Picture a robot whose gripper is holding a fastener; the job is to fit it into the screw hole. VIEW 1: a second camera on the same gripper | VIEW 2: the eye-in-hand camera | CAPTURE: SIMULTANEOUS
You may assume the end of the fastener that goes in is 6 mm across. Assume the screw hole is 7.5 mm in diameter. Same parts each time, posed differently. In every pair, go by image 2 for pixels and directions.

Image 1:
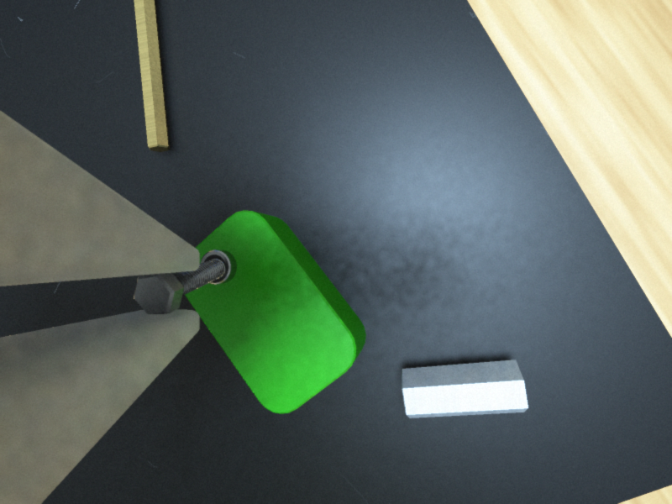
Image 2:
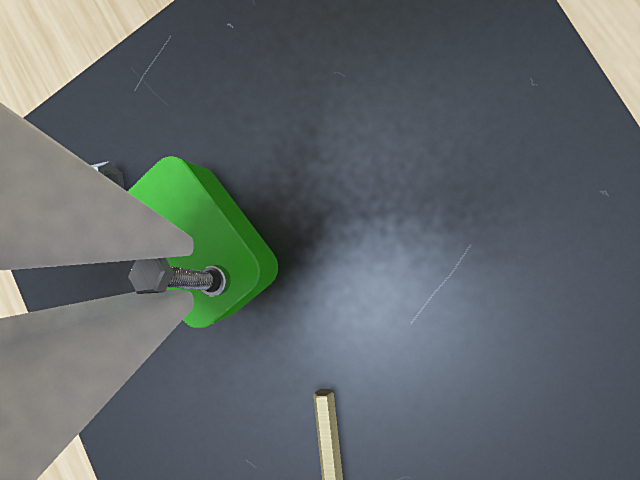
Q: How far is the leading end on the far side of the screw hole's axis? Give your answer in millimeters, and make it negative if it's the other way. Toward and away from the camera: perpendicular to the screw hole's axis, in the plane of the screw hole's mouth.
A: 1.3

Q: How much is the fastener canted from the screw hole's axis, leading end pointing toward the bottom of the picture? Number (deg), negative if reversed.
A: 10

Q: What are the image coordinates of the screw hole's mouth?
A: (210, 281)

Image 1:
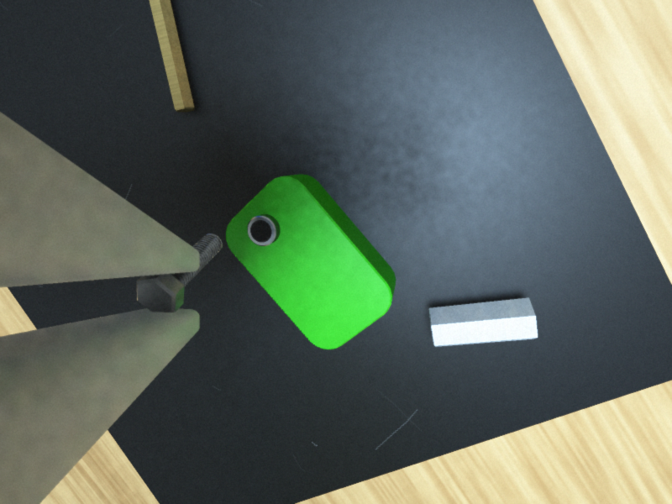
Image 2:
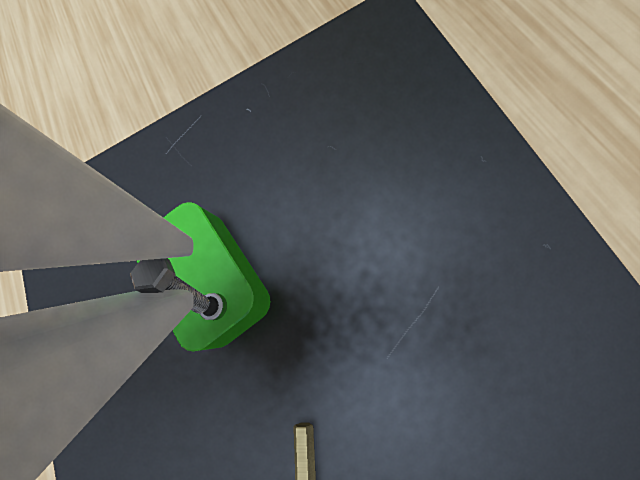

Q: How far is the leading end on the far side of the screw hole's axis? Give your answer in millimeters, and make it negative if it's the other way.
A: -7.1

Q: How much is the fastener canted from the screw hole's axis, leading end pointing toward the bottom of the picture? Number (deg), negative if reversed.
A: 15

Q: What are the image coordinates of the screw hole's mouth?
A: (209, 306)
